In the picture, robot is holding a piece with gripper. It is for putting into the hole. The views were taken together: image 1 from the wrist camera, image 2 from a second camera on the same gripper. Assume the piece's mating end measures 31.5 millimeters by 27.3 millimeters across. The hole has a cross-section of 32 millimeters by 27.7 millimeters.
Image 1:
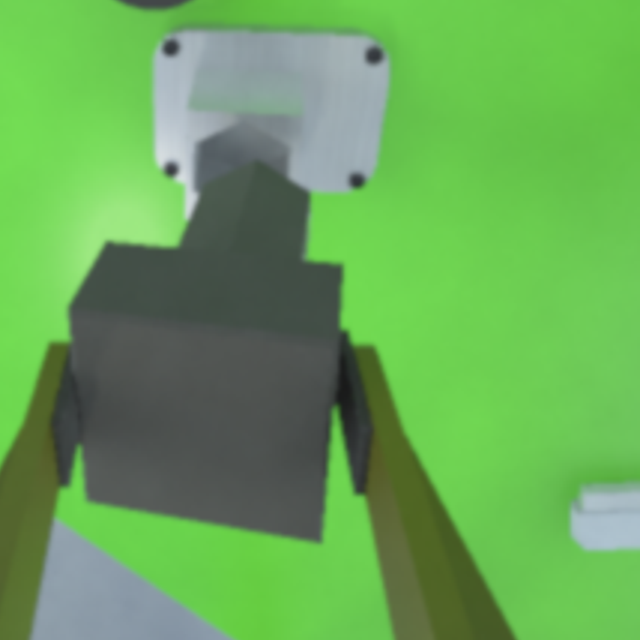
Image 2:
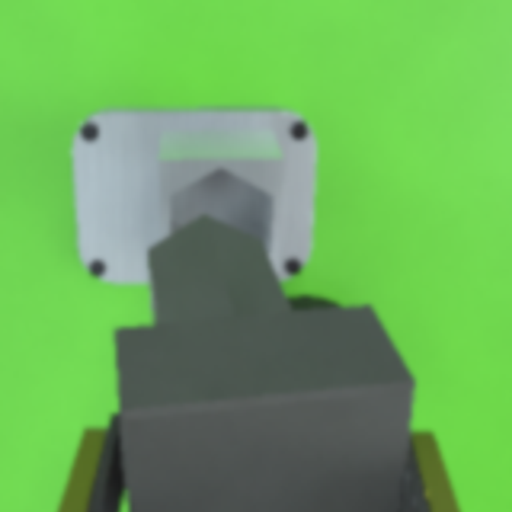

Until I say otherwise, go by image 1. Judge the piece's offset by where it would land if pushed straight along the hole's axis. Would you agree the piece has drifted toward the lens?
Yes

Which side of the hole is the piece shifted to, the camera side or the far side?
The camera side, 2.4 mm.

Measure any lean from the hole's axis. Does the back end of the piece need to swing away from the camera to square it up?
Yes

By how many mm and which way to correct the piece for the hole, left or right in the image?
4.6 mm left

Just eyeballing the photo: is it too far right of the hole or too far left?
It's too far right.

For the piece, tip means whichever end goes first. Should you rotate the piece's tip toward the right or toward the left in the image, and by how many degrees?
Toward the left, 6°

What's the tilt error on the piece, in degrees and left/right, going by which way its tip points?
6° right
